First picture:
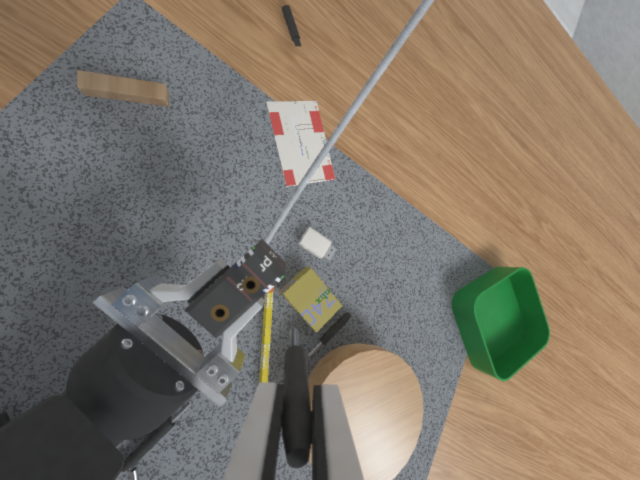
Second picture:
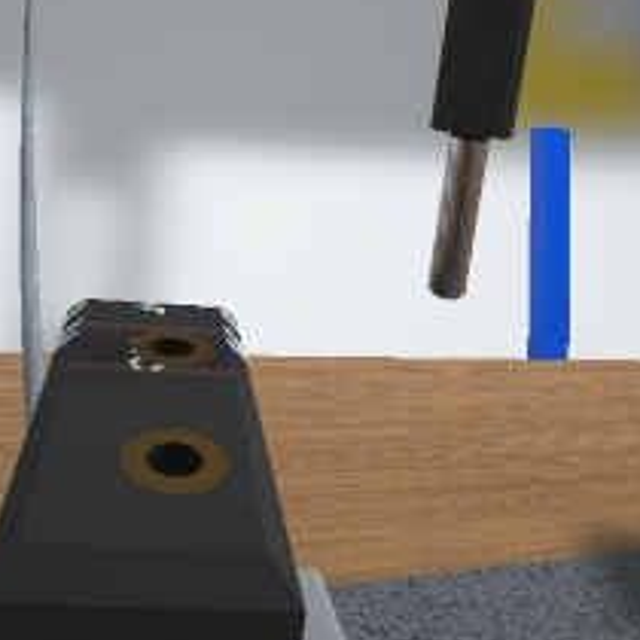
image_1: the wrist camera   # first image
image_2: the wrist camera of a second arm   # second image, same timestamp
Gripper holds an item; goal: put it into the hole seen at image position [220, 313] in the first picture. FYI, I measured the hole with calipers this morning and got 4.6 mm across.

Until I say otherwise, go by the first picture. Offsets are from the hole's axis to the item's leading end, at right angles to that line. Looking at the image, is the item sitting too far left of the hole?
No
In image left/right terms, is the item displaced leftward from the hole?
No
